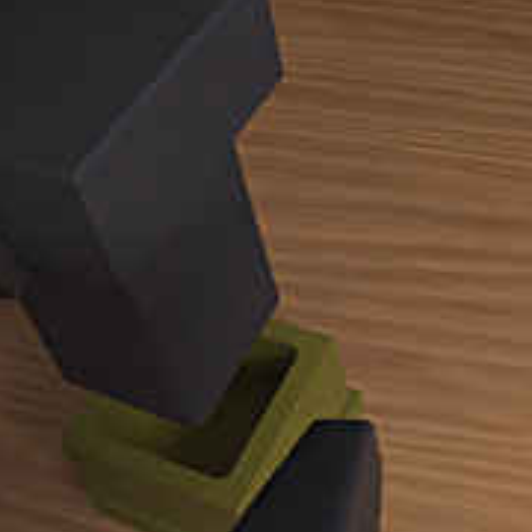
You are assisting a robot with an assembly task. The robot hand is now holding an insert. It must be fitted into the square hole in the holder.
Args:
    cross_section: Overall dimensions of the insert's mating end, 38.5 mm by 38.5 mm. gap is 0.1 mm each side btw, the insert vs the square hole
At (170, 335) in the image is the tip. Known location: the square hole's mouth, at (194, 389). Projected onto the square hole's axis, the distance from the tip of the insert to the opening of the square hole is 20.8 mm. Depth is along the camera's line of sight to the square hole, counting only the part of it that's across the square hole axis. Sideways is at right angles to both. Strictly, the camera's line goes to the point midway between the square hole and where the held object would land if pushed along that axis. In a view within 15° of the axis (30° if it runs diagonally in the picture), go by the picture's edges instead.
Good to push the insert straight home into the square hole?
Yes. It's lined up and straight, so slide it straight in.
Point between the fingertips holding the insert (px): (107, 173)
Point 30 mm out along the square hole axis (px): (158, 309)
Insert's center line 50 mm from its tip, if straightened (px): (100, 172)
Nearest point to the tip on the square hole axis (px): (170, 335)
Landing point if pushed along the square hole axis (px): (194, 389)
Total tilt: 0.1°
